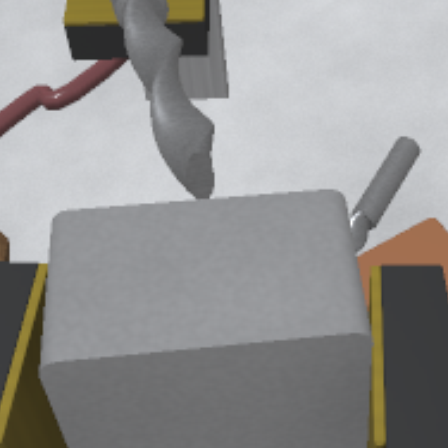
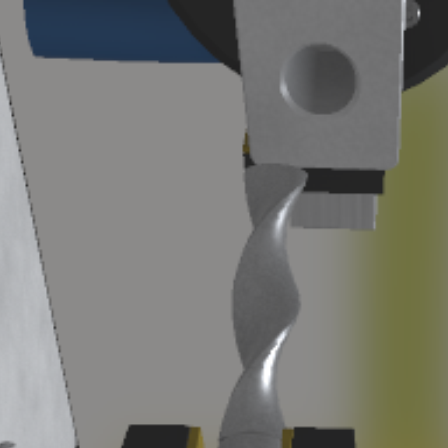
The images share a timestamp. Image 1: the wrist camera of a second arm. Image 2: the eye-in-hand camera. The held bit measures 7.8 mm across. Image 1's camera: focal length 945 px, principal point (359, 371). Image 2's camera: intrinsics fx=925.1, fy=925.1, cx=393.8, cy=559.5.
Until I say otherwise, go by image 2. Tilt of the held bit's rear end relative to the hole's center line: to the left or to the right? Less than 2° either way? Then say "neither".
neither
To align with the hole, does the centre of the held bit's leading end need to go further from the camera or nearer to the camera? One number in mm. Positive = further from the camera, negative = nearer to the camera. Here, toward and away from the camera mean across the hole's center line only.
0.0
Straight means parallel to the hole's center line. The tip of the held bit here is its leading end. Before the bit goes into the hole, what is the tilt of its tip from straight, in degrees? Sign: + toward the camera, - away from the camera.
+11°
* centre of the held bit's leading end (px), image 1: (200, 177)
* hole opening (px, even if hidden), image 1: (197, 277)
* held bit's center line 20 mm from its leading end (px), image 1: (167, 83)
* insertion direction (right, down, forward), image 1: [0.14, 0.78, -0.60]
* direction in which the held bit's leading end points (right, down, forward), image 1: [0.32, 0.75, -0.58]
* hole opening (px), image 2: (320, 83)
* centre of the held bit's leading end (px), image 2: (276, 174)
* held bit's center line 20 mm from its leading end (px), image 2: (265, 308)
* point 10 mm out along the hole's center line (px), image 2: (317, 127)
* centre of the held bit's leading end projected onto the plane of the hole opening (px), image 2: (286, 78)
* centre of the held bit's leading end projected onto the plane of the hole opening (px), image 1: (207, 305)
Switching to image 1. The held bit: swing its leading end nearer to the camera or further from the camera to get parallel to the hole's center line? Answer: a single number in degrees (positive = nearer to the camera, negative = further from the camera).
-1
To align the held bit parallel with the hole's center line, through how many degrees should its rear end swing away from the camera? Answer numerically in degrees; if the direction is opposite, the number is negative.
-1
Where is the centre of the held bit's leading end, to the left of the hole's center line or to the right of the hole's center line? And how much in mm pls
right, 1.0 mm
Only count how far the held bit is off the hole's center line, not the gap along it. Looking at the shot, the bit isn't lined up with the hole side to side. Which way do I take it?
Left
